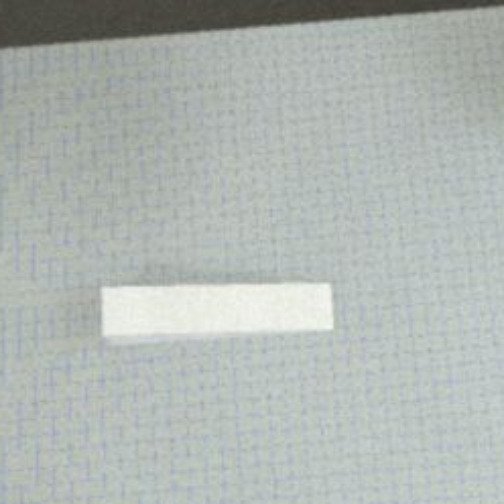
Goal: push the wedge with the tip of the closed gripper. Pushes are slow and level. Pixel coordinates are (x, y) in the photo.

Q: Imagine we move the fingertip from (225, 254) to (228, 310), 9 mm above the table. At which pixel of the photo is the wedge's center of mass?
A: (193, 313)

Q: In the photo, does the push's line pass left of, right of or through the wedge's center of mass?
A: Right of it

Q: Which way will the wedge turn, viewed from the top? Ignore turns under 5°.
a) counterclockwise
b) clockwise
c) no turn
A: b
